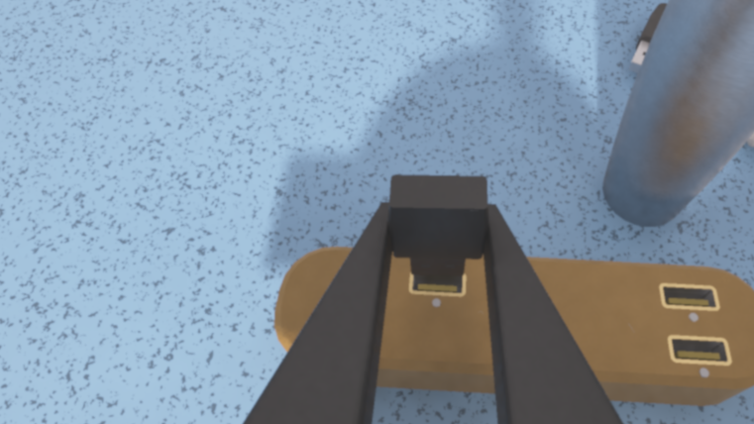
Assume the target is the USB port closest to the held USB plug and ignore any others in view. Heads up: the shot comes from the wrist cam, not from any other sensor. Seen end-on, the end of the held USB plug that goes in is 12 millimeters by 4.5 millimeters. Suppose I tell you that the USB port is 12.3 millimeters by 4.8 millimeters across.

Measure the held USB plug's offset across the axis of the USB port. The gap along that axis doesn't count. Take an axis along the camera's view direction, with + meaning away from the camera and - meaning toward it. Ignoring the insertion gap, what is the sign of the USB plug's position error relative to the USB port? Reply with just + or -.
-

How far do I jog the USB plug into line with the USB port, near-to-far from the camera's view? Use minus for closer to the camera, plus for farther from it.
+1 mm

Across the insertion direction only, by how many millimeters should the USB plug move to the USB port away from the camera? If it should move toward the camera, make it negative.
+1 mm

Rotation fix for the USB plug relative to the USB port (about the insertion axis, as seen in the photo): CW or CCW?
CW

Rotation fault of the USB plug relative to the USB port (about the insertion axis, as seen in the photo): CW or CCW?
CCW
